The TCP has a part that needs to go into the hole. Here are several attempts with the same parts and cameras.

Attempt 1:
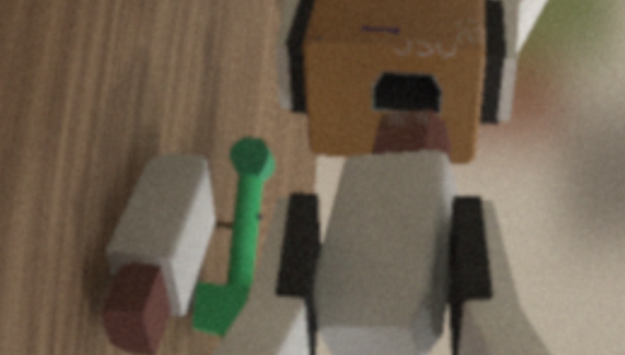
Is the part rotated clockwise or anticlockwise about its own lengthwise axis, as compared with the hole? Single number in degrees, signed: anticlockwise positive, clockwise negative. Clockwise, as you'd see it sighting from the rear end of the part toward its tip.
14
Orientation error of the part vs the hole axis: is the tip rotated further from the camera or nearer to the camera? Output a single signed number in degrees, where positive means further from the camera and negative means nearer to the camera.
-4
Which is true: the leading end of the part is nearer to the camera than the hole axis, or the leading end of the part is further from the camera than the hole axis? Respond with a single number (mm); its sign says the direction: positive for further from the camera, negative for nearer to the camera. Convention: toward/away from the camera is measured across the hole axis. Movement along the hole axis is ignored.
0
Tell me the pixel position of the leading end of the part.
(412, 129)
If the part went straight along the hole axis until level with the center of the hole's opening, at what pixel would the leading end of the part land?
(415, 92)
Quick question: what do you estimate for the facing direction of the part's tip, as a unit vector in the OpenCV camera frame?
[0.13, -0.56, 0.82]
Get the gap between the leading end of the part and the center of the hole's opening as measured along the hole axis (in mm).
11

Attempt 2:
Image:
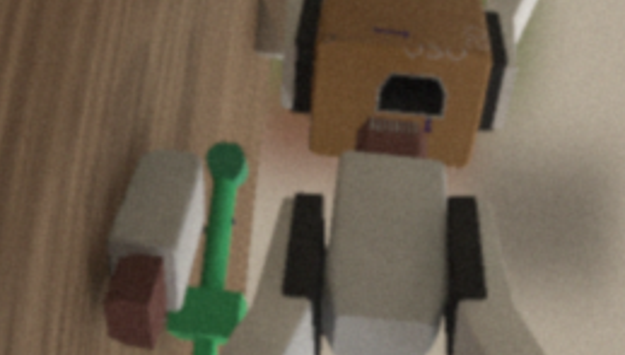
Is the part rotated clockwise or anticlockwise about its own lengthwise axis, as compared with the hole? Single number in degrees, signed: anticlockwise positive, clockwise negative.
0
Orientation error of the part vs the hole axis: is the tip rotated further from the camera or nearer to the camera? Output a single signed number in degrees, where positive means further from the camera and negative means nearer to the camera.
-1
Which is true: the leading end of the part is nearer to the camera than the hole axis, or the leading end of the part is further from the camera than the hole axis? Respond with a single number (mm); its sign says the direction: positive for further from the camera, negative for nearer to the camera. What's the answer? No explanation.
-1
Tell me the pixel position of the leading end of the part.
(391, 137)
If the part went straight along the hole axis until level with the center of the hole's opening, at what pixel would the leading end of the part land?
(392, 92)
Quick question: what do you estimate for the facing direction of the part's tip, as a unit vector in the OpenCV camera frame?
[0.02, -0.49, 0.87]
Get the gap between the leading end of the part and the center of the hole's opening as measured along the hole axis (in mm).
15

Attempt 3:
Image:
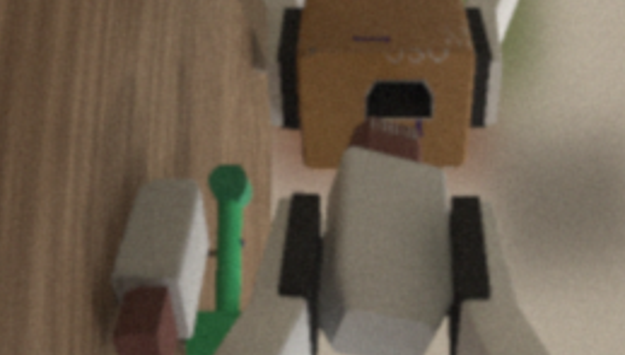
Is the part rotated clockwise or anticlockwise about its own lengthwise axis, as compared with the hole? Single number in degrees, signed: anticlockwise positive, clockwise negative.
-17
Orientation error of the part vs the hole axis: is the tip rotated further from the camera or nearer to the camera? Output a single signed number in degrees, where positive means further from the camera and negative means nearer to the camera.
0
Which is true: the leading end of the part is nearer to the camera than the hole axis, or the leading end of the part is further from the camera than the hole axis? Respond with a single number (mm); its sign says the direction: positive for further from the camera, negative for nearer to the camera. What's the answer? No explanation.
0
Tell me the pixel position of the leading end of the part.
(386, 140)
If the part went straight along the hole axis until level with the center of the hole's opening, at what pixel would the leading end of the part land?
(384, 99)
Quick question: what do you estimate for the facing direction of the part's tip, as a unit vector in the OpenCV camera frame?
[-0.01, -0.47, 0.88]
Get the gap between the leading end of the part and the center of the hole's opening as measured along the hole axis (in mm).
13

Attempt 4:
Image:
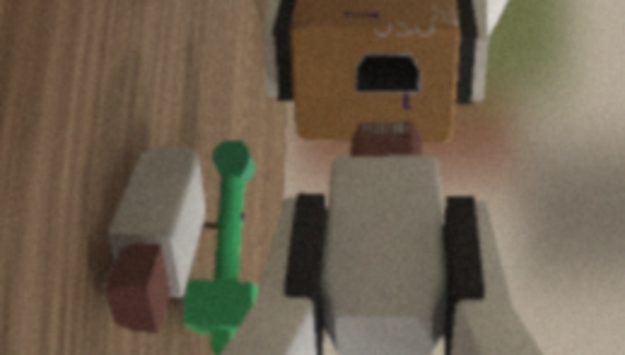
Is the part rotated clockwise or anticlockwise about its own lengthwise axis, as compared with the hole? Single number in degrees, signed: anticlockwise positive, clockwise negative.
2
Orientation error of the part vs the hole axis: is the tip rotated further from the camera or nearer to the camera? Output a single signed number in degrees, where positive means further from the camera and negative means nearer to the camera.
0
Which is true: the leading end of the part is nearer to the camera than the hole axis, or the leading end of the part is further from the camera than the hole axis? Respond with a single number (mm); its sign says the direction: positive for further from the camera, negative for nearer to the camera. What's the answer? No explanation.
0
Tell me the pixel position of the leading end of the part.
(386, 140)
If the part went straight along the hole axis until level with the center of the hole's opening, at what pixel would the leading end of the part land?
(387, 73)
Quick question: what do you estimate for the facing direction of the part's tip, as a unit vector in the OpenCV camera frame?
[-0.01, -0.47, 0.88]
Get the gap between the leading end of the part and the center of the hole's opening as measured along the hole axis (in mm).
23

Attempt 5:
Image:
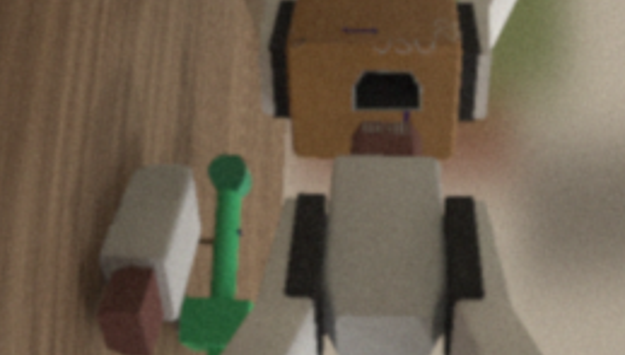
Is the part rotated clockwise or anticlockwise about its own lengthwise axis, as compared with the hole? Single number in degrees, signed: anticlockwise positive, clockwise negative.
0
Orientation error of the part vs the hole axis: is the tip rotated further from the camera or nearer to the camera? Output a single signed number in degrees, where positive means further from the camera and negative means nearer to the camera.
0
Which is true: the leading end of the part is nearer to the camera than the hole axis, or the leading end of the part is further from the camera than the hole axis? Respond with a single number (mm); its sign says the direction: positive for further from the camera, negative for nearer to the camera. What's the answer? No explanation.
0
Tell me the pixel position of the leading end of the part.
(386, 140)
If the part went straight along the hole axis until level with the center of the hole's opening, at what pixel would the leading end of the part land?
(387, 91)
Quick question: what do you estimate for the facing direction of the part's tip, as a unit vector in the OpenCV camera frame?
[-0.01, -0.47, 0.88]
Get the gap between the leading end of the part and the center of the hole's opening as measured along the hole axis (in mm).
16
